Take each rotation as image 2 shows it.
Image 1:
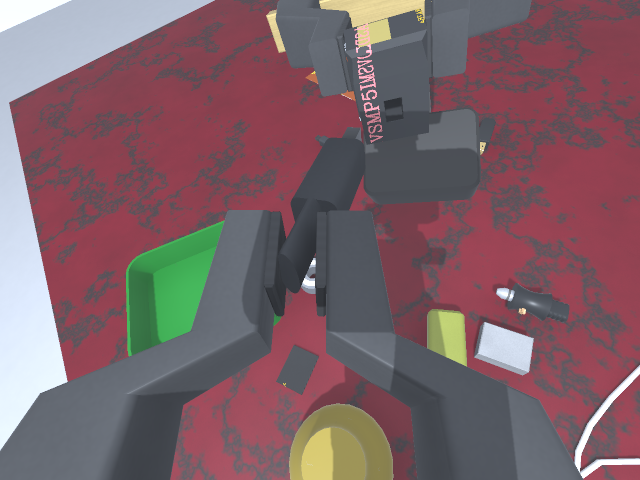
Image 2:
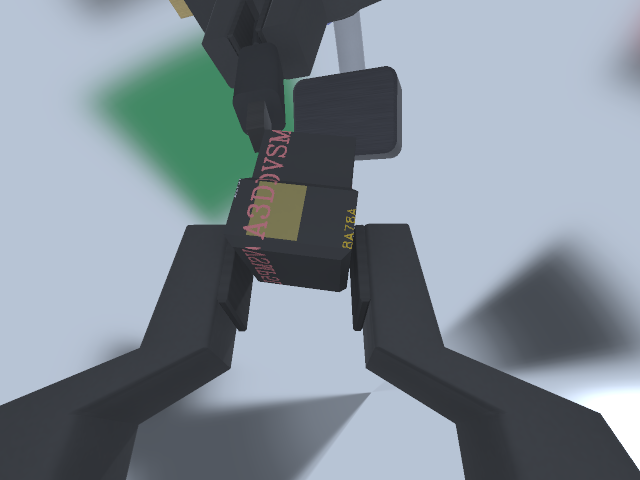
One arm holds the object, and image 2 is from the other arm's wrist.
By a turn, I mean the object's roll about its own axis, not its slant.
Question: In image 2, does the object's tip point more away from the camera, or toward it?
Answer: Toward
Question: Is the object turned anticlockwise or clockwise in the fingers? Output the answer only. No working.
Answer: Clockwise
